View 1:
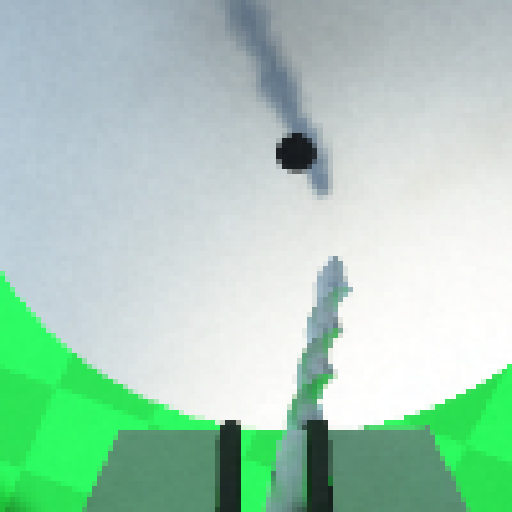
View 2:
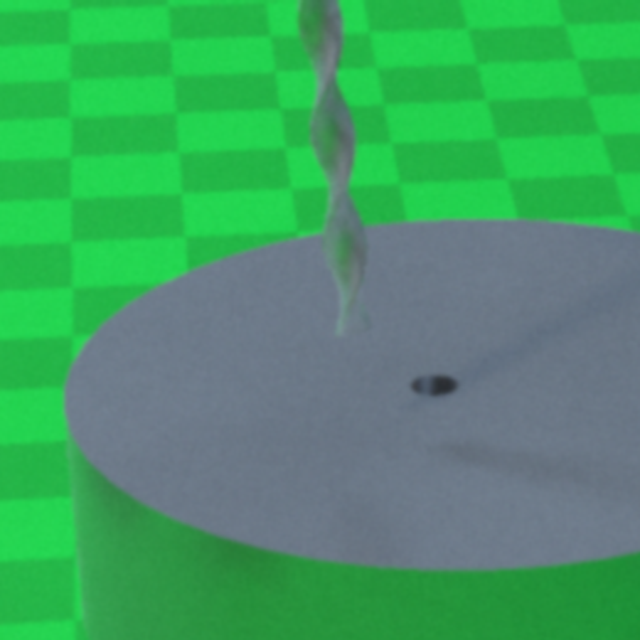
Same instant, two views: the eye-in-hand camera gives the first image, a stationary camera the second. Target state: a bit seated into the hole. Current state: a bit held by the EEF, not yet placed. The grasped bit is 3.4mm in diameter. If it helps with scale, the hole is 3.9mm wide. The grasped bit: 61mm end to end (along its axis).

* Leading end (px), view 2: (354, 330)
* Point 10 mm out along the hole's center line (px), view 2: (430, 270)
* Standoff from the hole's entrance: 8 mm
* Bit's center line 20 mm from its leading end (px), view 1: (317, 368)
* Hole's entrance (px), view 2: (434, 385)

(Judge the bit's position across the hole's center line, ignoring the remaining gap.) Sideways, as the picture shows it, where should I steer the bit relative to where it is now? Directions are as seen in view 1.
Further left

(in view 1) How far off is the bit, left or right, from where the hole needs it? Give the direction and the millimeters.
3 mm right
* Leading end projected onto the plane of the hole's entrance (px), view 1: (334, 239)

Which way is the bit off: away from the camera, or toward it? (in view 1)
away
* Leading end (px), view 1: (337, 272)
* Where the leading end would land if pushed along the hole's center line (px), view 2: (358, 426)
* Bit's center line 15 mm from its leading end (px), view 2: (333, 142)
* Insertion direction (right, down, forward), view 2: [-0.03, 0.86, 0.51]
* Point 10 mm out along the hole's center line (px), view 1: (298, 190)
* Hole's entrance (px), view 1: (296, 153)

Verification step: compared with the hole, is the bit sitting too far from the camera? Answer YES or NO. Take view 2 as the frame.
NO

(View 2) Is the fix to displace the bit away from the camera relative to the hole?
Yes
